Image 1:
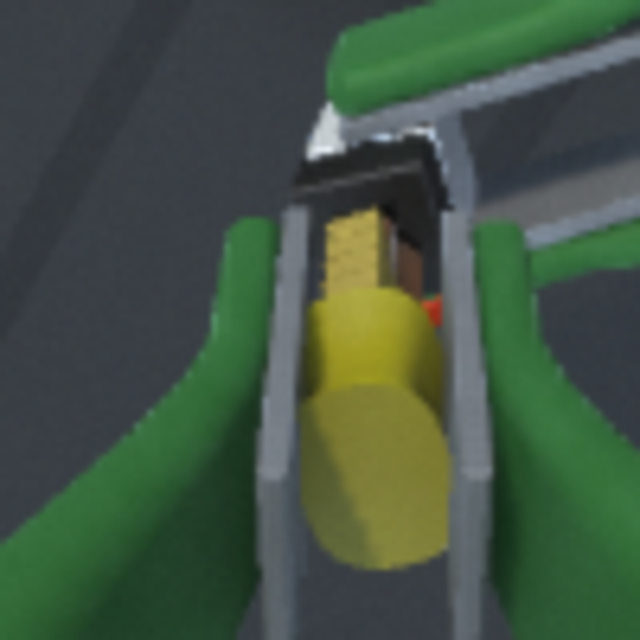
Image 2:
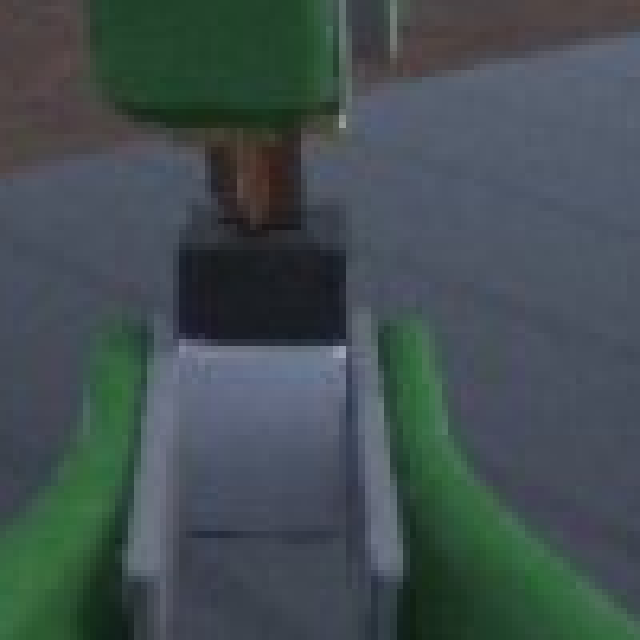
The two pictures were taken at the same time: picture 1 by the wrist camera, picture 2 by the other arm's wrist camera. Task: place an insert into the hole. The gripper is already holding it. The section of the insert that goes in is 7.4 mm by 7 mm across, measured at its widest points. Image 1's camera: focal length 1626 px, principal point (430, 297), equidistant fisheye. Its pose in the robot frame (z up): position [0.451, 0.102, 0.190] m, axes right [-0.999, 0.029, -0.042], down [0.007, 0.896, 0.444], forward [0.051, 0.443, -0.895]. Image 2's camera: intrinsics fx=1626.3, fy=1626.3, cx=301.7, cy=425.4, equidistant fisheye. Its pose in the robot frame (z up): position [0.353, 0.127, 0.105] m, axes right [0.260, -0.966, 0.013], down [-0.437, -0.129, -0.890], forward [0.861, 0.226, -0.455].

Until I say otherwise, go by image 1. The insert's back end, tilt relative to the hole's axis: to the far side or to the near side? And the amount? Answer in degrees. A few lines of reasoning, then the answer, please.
Tip at (376, 244)
30 mm back along its center line: (375, 447)
If it were straight, that would be at (322, 430)
The difference has a component of 4.0 px to the far side
At about 12.03 px/mm, that's 4.0 / 12.03 = 0.3 mm
Its back end leans asin(0.3 / 30) = 1° that way, so its tip points to the near side
=> 1 deg to the far side
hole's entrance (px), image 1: (375, 241)
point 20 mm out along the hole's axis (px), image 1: (341, 356)
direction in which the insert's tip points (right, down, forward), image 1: [-0.03, -0.50, 0.87]
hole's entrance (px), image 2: (265, 221)
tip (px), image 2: (263, 215)
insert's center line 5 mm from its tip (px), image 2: (258, 152)
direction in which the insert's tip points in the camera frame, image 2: [0.07, 0.87, 0.50]
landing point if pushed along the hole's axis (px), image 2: (263, 221)
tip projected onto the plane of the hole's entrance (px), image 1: (376, 242)
